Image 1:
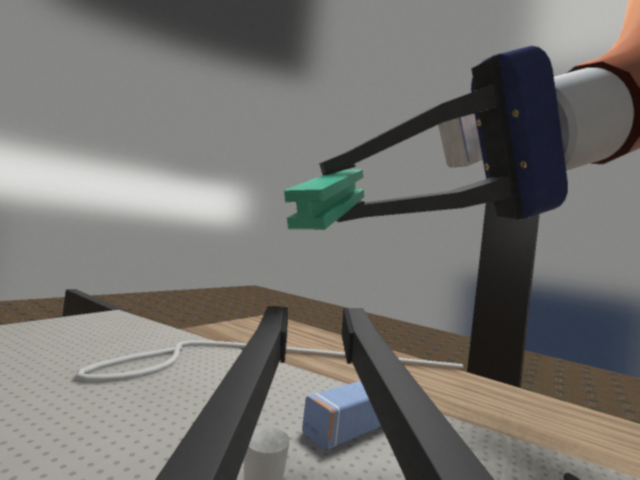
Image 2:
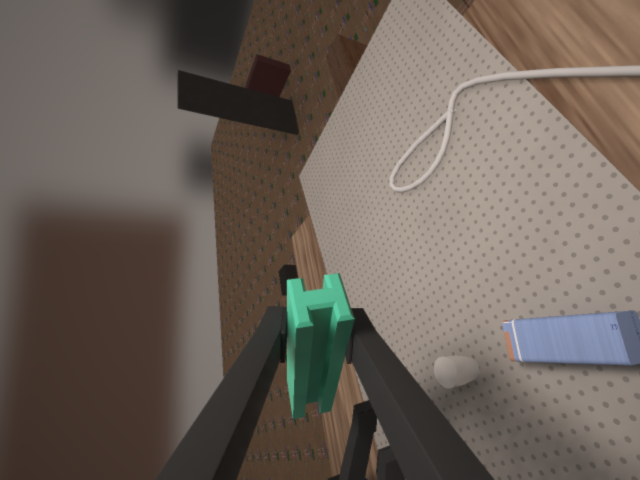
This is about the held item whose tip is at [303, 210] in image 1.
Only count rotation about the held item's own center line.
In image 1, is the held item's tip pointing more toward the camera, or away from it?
Toward
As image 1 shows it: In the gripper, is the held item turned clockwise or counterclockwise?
Clockwise
